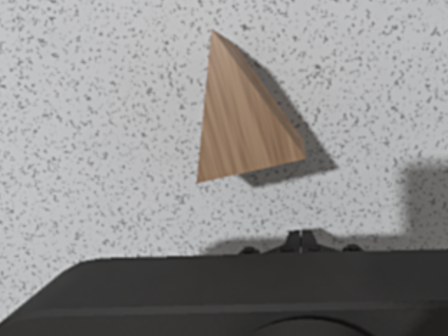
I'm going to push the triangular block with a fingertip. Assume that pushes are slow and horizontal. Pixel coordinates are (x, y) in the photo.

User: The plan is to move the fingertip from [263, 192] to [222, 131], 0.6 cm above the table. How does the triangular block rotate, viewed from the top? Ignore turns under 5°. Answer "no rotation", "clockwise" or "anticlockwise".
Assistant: clockwise
